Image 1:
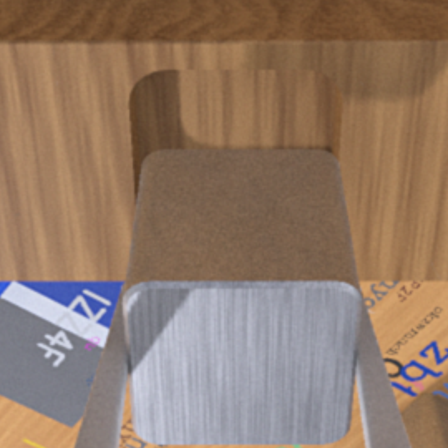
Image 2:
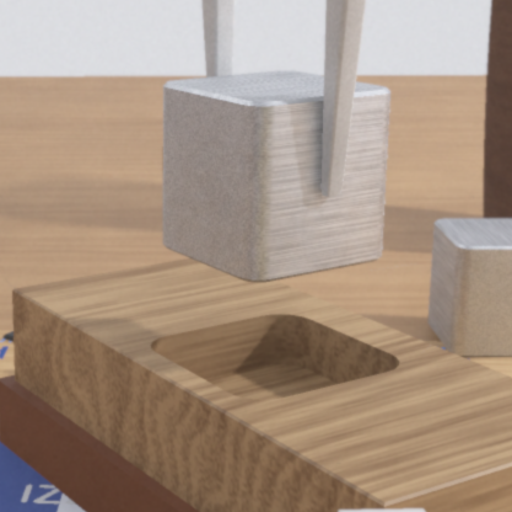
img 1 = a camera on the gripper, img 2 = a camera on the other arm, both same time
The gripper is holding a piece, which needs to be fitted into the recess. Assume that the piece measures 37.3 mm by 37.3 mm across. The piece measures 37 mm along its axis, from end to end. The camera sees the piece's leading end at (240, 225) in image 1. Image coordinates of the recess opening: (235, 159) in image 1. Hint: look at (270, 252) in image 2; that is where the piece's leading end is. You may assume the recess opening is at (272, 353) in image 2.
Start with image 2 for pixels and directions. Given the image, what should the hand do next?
It's lined up and straight, so slide it straight in.
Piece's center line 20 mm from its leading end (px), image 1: (241, 296)
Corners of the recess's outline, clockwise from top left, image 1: (126, 69), (345, 69), (333, 240), (137, 240)
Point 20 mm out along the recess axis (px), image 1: (235, 217)
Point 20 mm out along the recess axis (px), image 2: (275, 268)
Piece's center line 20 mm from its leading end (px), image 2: (272, 164)
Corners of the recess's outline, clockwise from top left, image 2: (136, 341), (289, 310), (415, 364), (251, 405)
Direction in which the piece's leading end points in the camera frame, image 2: [0.01, 0.96, 0.28]
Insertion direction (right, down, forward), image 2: [0.01, 0.96, 0.28]
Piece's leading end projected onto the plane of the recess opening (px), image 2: (267, 352)
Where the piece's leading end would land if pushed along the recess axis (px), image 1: (240, 156)
